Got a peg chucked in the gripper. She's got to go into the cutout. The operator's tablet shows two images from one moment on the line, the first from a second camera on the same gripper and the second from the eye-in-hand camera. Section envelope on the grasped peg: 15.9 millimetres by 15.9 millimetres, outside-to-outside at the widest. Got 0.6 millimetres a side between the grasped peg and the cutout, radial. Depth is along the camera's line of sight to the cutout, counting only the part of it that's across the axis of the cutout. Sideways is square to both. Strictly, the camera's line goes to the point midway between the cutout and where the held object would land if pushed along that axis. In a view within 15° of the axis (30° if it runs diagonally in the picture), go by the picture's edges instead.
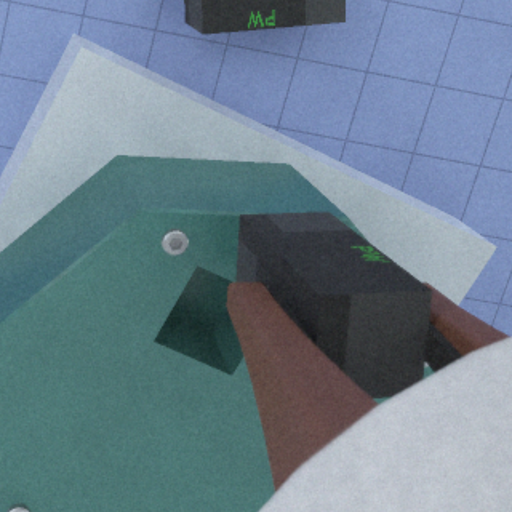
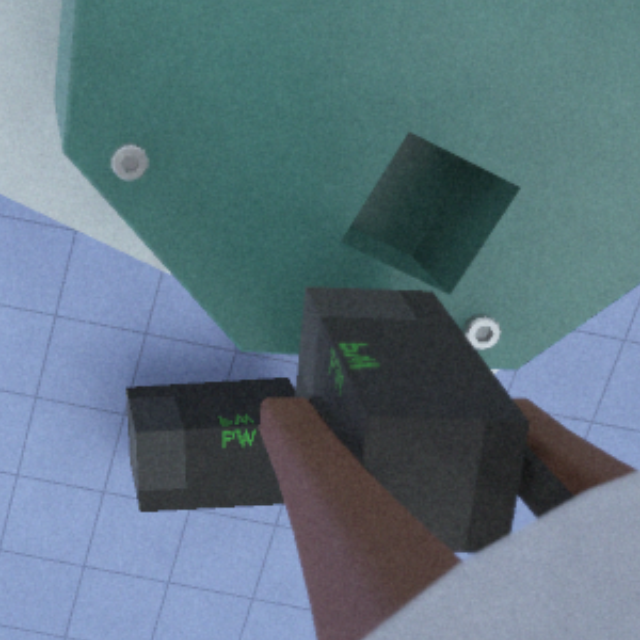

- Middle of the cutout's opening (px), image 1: [215, 321]
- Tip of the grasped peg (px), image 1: [281, 256]
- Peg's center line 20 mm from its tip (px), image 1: [336, 311]
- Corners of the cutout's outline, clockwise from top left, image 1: [197, 265], [277, 301], [232, 375], [153, 341]
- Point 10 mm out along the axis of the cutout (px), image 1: [230, 351]
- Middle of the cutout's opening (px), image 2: [429, 214]
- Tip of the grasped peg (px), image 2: [362, 344]
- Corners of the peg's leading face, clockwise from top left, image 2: [305, 286], [432, 290], [417, 400], [295, 395]
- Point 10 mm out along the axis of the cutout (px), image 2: [461, 242]
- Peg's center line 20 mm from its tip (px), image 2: [408, 430]
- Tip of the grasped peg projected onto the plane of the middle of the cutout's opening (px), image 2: [348, 324]
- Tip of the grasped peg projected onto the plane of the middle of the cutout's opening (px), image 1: [270, 242]

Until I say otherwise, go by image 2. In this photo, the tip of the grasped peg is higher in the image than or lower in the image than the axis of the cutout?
Lower

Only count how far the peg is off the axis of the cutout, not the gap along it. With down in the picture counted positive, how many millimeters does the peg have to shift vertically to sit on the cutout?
-15.9 mm

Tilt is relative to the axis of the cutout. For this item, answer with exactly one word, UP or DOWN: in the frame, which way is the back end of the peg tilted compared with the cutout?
DOWN

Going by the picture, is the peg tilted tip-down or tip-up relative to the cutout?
tip-up

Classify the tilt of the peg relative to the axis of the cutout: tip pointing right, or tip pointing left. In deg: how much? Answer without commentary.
3.3° right

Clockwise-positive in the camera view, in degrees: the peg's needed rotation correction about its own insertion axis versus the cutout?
26.1°

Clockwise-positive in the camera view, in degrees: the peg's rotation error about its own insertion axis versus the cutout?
-26.1°

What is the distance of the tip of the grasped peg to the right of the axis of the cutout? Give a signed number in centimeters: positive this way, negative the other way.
-0.92

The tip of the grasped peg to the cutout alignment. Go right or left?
Right

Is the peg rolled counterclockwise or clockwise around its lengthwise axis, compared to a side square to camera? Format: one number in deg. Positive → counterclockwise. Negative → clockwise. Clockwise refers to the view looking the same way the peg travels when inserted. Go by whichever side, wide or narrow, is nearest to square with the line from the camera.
-30.2

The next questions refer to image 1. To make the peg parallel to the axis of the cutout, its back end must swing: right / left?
Left
